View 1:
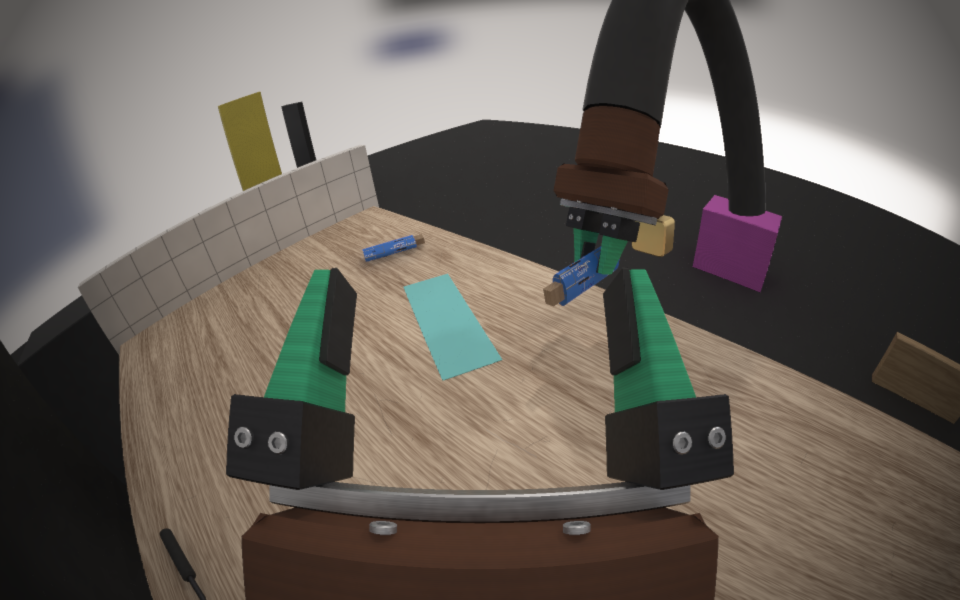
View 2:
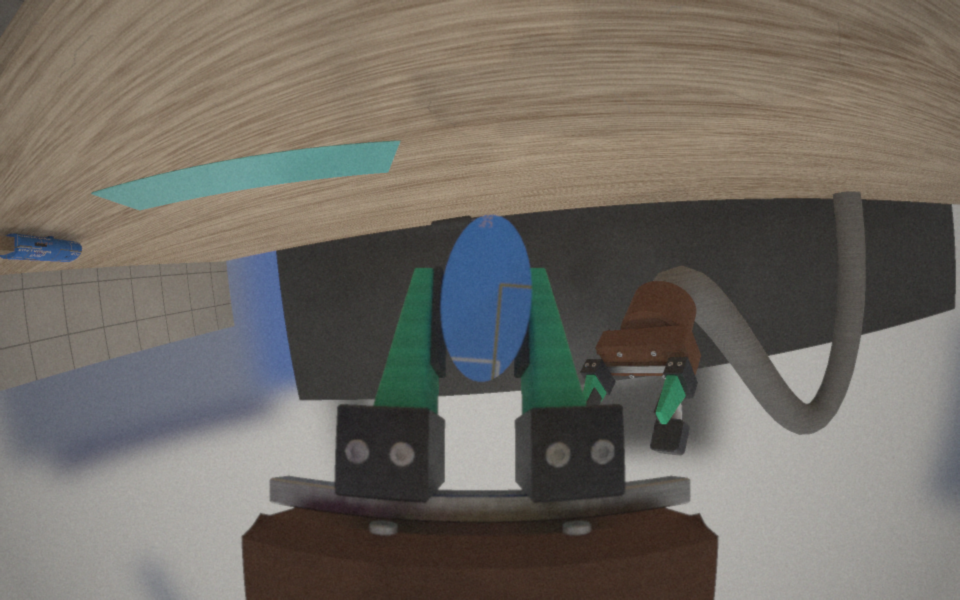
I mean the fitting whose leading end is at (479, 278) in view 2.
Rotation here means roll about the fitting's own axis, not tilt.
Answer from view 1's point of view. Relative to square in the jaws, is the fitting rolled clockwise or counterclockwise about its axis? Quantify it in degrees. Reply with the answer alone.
5° counterclockwise
